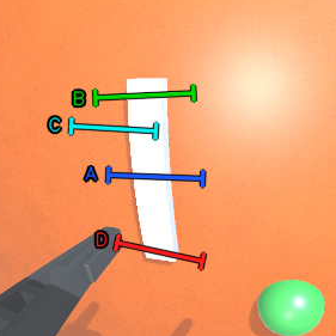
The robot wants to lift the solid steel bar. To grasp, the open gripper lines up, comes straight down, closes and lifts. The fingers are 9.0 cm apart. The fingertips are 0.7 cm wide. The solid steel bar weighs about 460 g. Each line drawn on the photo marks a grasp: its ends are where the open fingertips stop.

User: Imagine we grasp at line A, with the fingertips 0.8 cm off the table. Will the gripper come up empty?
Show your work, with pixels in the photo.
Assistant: Open fingertips: [108, 174] and [202, 178]
Way in: clear.
The fingers overlap it by 0.4 cm from their tips.
Width at the pads: 3.0 cm
Once gripped, the pads press on it head-on.
Weight: about 460 g
Center of mass: [152, 176], 0.0 cm horizontally from the middle of where it's gripped
The pads can hold that.
Answer: No.
